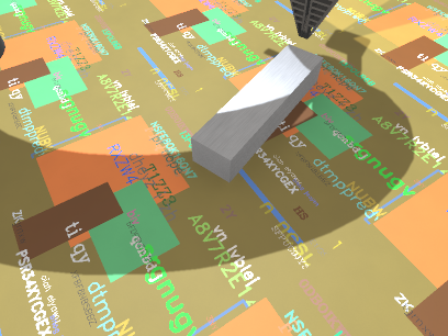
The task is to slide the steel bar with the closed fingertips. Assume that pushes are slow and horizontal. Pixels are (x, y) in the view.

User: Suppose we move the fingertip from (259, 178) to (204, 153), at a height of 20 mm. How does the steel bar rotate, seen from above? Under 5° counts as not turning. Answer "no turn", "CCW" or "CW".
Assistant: CW
